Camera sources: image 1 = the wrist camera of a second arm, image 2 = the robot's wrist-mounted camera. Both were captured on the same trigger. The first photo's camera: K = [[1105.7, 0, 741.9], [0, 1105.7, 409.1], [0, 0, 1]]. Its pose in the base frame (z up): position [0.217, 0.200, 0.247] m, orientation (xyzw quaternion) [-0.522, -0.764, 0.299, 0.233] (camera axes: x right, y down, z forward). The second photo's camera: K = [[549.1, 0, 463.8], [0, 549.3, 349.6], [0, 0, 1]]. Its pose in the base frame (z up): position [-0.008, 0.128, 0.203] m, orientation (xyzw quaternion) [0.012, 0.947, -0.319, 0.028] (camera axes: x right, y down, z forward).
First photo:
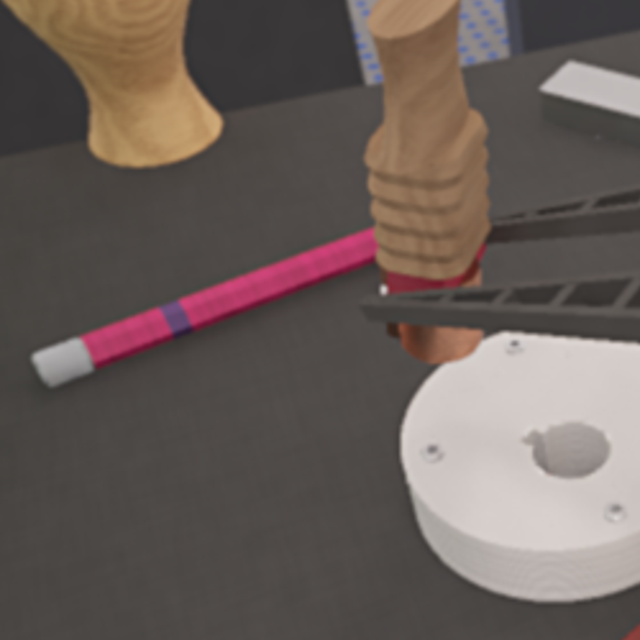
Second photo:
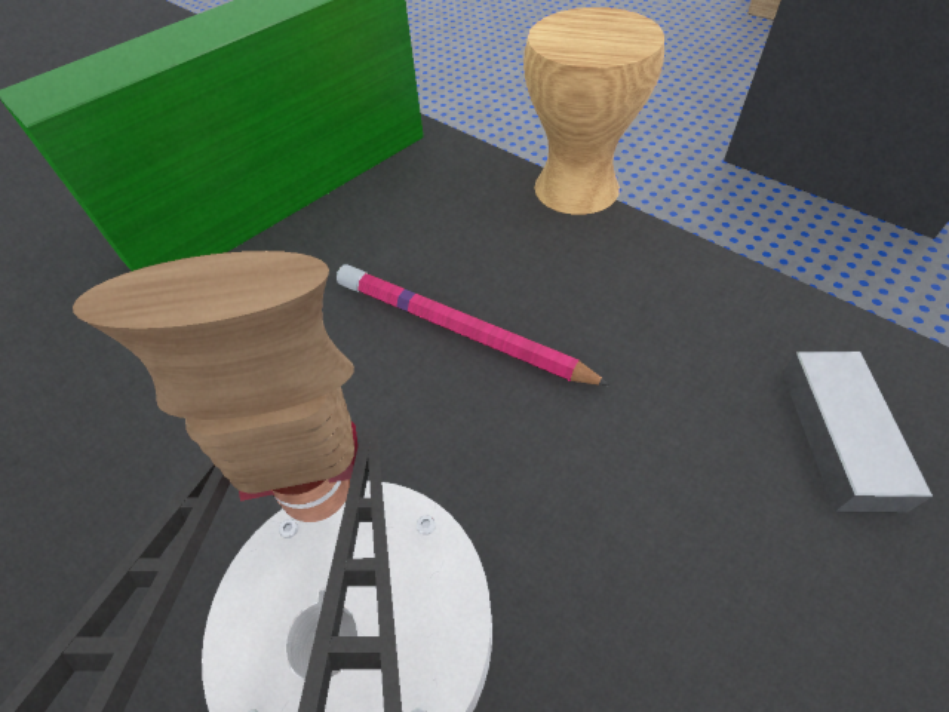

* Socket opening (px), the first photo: (571, 449)
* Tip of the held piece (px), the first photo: (442, 339)
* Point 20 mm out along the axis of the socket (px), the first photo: (566, 395)
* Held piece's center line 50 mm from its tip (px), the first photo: (429, 165)
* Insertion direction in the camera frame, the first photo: [-0.04, 0.70, 0.71]
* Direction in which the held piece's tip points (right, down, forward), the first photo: [-0.12, 0.74, 0.66]
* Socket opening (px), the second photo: (321, 639)
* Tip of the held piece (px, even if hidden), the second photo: (315, 488)
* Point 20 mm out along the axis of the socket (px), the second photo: (300, 625)
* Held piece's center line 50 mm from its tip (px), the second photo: (269, 404)
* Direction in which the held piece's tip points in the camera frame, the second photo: [-0.03, 0.56, 0.82]
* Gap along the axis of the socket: 26.5 mm
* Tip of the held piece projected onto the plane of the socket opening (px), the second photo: (338, 521)
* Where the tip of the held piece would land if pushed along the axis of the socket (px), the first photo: (456, 412)
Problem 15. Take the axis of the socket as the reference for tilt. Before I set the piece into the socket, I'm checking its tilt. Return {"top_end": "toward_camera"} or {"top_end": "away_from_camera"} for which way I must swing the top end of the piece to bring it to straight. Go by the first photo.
{"top_end": "toward_camera"}
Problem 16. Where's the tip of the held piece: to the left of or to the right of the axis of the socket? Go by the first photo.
Left
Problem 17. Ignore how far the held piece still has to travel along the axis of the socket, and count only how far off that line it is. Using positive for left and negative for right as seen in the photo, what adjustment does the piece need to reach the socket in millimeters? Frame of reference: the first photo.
-28.4 mm
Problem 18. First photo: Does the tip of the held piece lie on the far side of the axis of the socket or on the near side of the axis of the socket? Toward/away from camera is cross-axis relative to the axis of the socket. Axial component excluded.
Far side
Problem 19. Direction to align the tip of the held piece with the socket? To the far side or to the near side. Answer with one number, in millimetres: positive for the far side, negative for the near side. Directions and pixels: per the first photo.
-19.7
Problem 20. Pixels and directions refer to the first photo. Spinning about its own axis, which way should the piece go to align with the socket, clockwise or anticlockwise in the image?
It should go clockwise.
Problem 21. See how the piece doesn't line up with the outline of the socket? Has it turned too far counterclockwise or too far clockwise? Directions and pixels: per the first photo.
counterclockwise
